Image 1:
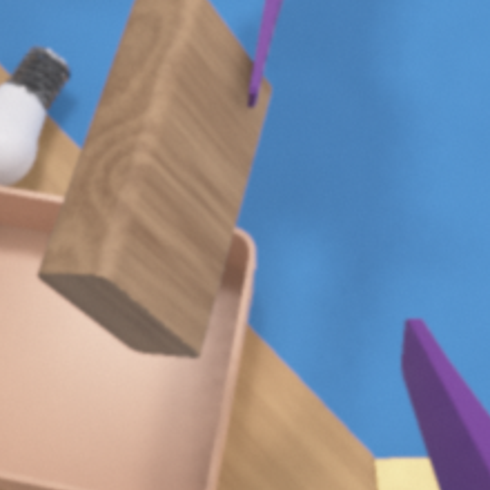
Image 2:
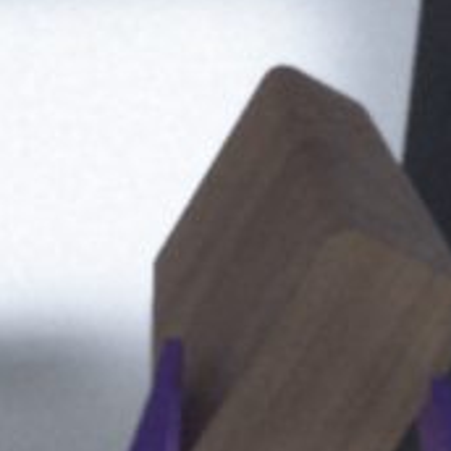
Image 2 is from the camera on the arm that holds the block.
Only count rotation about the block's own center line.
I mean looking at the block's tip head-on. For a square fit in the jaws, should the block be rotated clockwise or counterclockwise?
clockwise
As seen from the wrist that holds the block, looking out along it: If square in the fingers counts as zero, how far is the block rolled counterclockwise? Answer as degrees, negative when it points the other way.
-30
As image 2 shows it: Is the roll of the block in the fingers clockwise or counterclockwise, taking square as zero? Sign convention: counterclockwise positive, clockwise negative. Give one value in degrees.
-30
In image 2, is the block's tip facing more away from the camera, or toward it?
away
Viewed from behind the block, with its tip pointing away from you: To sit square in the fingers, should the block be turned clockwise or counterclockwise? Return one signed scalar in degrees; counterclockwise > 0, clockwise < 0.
30
